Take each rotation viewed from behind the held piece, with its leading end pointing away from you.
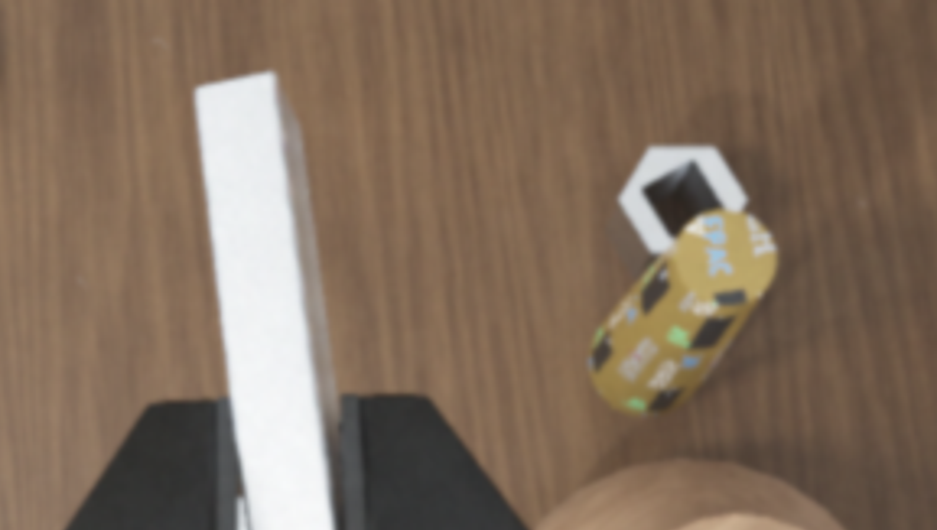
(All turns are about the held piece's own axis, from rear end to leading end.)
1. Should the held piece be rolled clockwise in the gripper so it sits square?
yes
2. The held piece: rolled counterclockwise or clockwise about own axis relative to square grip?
counterclockwise
